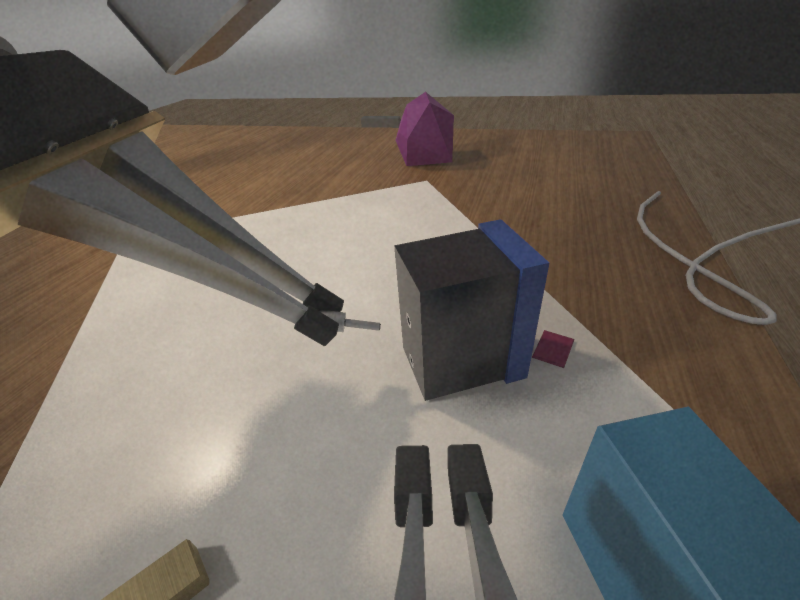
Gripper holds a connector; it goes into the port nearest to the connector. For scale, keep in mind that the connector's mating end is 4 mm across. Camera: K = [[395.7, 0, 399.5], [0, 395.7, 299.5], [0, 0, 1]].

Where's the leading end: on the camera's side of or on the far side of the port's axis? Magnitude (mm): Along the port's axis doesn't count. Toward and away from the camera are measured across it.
Can't tell exactly from this view: probably between 9.0 mm to the camera's side and 4.0 mm to the far side. A closer look or another angle would help.

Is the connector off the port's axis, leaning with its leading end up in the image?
no

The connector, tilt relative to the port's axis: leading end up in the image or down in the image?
down

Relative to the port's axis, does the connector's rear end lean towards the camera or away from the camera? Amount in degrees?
Unclear from this view: probably between 2° towards and 29° away. A closer look or another angle would help.
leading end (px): [380, 326]
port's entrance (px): [408, 320]
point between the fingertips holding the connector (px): [334, 322]
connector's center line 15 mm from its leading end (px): [350, 323]
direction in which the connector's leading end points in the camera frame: [0.99, 0.12, 0.07]
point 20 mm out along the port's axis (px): [370, 329]
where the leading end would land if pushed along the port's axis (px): [408, 320]
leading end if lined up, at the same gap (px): [380, 327]
